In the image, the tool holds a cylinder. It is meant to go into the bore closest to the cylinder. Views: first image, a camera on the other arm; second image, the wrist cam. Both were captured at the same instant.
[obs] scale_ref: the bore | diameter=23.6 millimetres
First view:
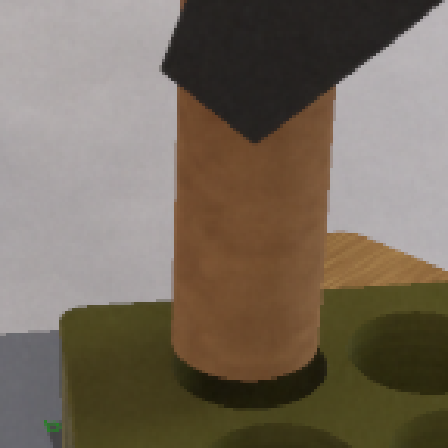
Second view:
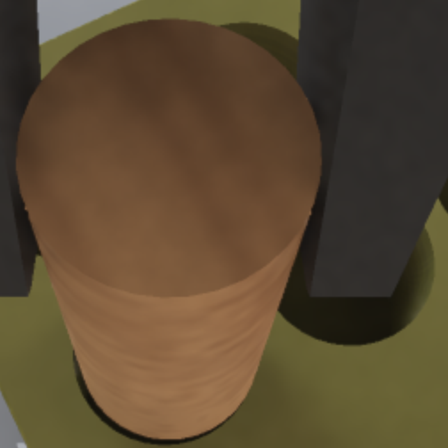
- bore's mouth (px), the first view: (249, 364)
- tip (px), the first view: (245, 339)
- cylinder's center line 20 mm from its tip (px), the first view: (250, 222)
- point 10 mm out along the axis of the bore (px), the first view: (251, 308)
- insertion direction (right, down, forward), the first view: [-0.04, 0.91, 0.42]
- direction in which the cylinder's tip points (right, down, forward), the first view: [-0.06, 0.91, 0.41]
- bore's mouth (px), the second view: (164, 352)
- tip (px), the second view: (168, 349)
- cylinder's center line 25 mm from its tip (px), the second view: (168, 290)
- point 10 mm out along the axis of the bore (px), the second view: (164, 333)
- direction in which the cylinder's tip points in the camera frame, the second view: [0.00, 0.36, 0.93]
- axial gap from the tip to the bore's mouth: 4.7 mm
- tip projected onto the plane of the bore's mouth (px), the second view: (168, 357)
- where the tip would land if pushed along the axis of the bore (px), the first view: (244, 365)
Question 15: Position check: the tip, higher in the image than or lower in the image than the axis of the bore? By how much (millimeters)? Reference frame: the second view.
0.7 mm lower
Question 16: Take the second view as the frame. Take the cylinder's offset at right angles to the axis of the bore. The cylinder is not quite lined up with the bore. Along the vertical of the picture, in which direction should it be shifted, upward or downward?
Upward
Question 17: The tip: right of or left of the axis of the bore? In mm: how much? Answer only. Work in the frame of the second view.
0.5 mm right
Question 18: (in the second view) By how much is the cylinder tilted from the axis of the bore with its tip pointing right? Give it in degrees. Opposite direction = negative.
0
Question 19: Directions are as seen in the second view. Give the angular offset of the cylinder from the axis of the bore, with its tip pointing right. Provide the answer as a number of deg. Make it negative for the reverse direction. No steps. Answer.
0
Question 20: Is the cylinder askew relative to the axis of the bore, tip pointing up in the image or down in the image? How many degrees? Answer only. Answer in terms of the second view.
1° down
